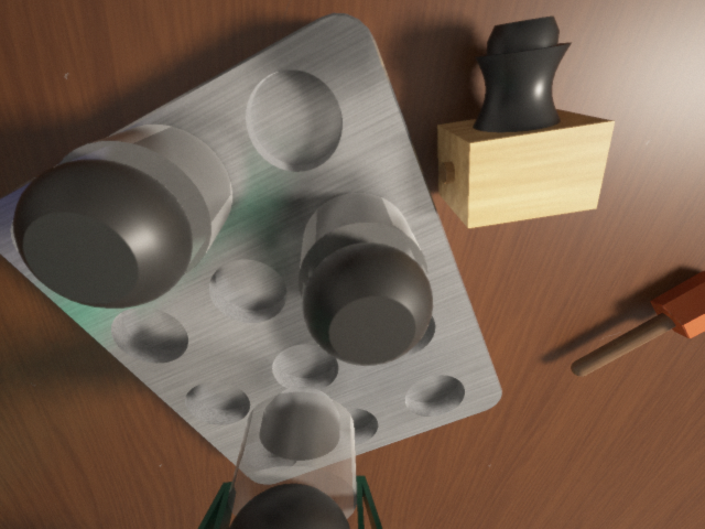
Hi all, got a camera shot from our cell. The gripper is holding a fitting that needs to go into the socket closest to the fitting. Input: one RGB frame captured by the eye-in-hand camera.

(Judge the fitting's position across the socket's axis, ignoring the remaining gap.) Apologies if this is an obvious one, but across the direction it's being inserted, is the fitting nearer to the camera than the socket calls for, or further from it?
nearer
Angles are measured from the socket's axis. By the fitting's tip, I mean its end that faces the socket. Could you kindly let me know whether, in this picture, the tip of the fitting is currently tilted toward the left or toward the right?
The tip is tilted toward the right.
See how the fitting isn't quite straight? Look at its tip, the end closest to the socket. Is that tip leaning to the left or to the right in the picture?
Right
